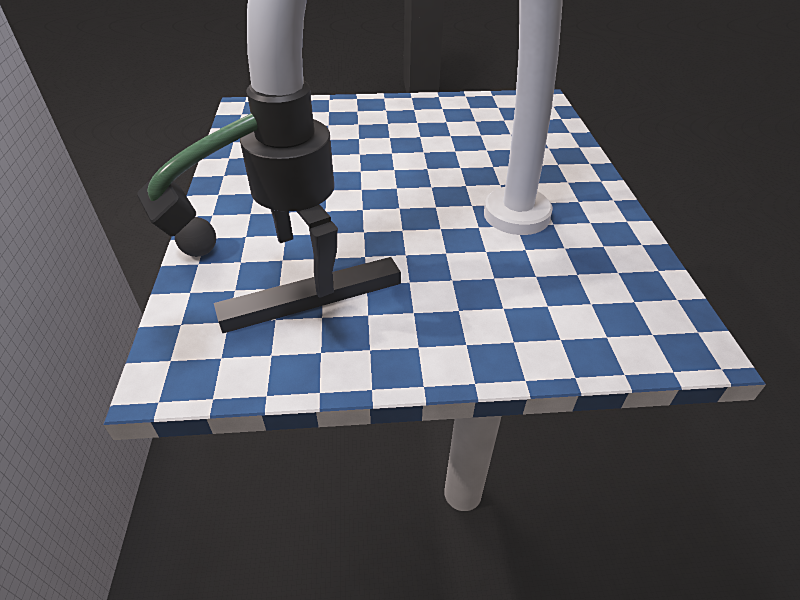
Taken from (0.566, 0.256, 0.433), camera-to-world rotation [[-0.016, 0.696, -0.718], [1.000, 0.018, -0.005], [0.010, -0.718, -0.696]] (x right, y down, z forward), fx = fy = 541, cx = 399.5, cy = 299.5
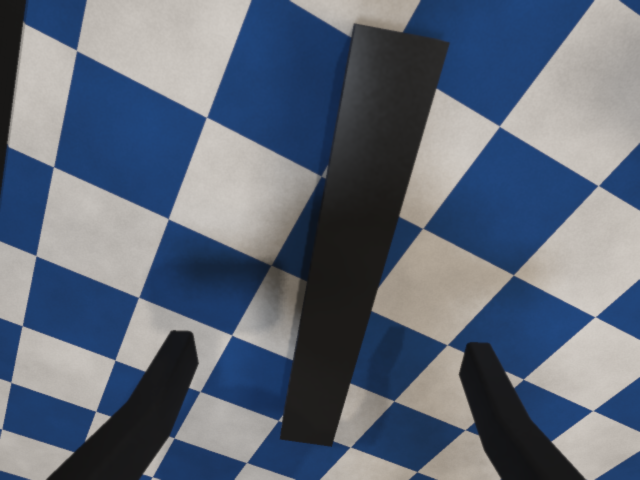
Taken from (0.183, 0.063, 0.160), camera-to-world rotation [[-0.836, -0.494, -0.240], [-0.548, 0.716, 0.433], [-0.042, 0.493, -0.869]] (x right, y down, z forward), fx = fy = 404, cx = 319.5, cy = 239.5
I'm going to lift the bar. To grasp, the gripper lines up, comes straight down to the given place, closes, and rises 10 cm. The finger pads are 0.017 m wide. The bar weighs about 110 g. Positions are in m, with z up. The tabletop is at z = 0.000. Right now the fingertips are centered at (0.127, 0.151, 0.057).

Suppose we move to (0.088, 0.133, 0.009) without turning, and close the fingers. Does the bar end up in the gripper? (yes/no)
no

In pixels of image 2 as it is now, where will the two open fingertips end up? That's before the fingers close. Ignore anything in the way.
(323, 286) and (527, 294)
